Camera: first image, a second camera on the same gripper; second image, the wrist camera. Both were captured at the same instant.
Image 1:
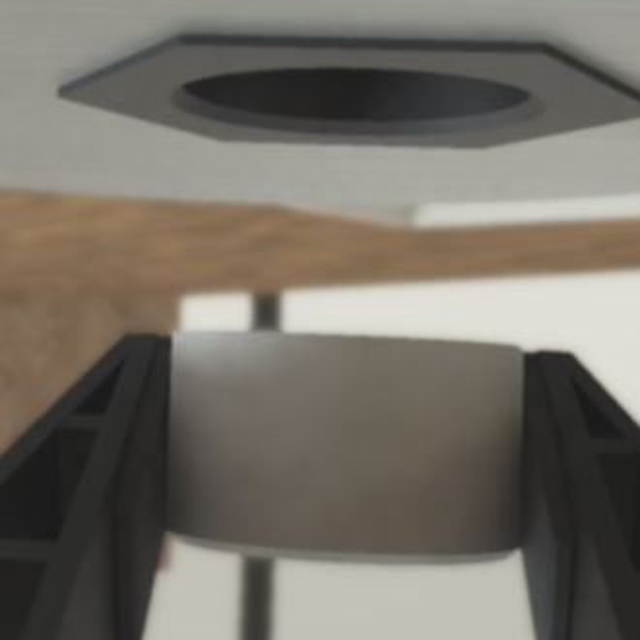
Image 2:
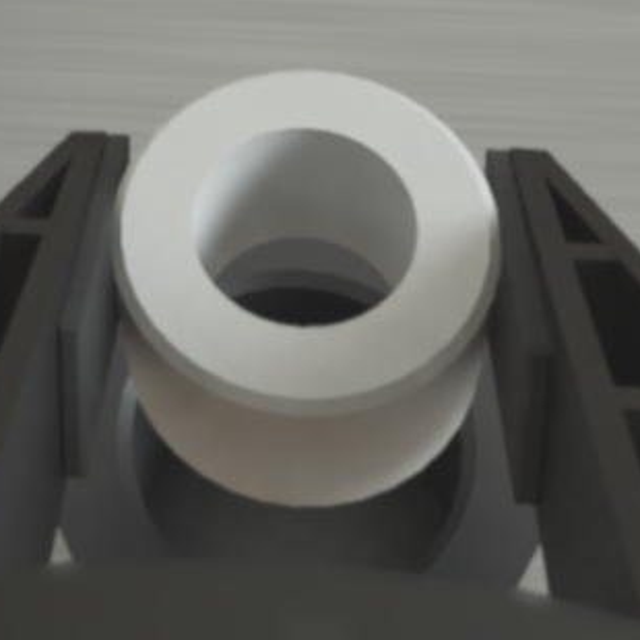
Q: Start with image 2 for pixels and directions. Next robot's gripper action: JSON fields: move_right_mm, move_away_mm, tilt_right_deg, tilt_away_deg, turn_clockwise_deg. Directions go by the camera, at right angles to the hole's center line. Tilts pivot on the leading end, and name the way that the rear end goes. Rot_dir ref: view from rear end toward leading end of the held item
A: {"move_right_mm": -0.4, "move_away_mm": 0.1, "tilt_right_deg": 0, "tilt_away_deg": 0, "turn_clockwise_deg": 0}
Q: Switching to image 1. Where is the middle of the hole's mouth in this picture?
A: [355, 105]
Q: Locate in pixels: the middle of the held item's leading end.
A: [345, 339]
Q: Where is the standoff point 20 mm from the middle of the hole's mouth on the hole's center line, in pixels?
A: [350, 304]
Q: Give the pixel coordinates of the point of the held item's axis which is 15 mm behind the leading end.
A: [342, 497]
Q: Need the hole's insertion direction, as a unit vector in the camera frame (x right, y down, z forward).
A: [0.04, -0.98, 0.20]
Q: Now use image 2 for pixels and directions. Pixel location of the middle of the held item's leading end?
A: [301, 328]
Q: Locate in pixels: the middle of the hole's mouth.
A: [295, 431]
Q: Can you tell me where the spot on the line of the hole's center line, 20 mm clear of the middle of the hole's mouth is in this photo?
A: [297, 343]
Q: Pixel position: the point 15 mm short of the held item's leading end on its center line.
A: [303, 249]
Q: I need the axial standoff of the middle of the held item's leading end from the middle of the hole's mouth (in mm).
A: 23.4 mm
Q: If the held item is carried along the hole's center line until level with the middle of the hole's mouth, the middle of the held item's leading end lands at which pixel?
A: [299, 432]
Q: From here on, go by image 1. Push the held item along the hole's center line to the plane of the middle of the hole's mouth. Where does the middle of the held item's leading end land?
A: [351, 105]
